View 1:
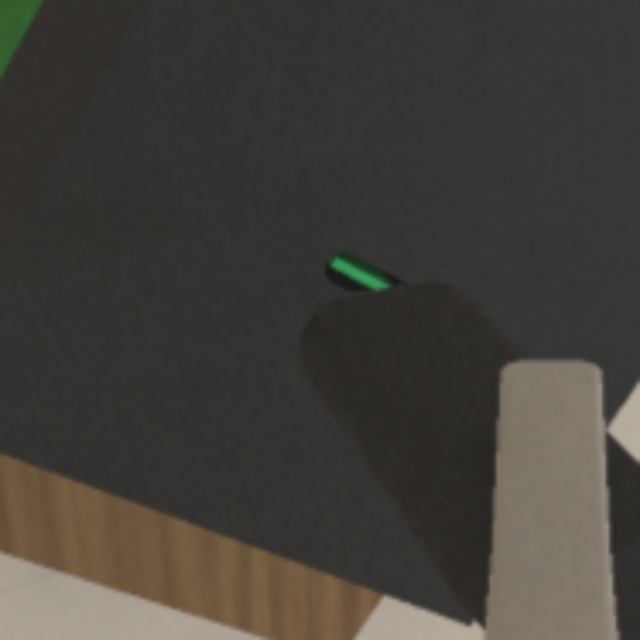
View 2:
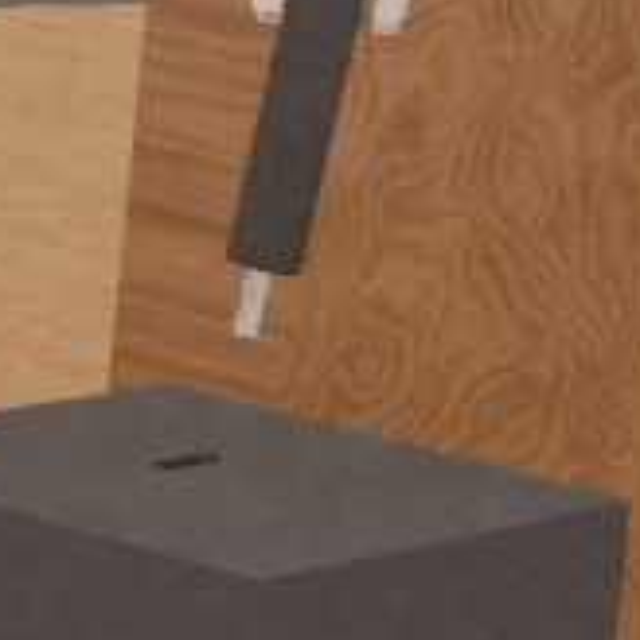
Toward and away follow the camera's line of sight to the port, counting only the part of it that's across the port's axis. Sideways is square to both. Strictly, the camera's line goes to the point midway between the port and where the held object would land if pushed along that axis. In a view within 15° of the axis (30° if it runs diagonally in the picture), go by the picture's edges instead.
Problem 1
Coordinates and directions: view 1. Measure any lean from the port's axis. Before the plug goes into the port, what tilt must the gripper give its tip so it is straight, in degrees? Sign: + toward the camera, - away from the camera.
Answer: +9°
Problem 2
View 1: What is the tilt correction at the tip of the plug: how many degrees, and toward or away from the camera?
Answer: 9° toward the camera
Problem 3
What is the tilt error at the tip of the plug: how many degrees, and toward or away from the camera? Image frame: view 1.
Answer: 9° away from the camera
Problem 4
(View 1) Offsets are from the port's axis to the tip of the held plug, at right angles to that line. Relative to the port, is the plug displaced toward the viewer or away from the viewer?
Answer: Toward the viewer
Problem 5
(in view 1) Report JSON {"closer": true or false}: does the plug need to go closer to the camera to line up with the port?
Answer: {"closer": false}
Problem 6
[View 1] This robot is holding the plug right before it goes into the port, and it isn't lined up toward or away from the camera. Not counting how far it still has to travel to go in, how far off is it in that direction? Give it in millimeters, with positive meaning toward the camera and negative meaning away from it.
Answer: +7 mm
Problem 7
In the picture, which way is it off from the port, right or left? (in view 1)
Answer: left
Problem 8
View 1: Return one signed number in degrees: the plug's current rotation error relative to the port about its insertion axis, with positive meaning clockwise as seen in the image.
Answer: -39
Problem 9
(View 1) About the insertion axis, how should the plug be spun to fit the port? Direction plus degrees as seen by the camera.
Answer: CW 39°
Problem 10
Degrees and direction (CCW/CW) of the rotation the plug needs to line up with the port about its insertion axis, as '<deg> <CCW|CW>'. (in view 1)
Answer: 39 CW
